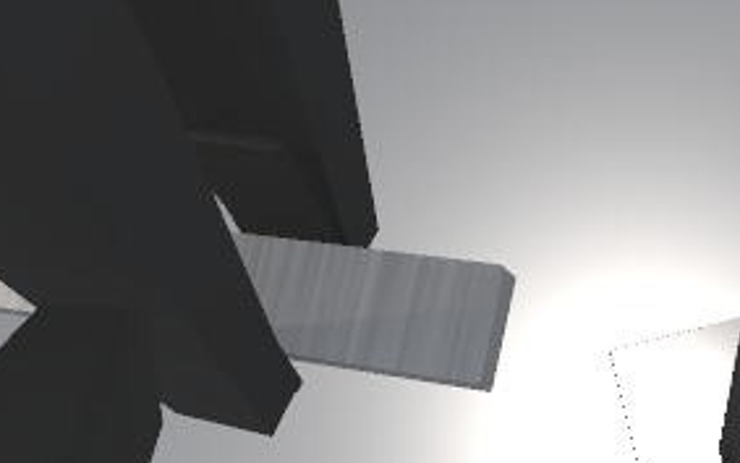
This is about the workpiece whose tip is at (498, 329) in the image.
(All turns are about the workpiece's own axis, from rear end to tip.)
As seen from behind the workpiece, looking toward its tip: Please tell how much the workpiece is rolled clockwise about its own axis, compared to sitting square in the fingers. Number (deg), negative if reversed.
21.1
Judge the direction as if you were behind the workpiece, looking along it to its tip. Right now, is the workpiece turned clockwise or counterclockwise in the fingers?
clockwise
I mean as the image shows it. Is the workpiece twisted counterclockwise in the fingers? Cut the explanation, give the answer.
yes
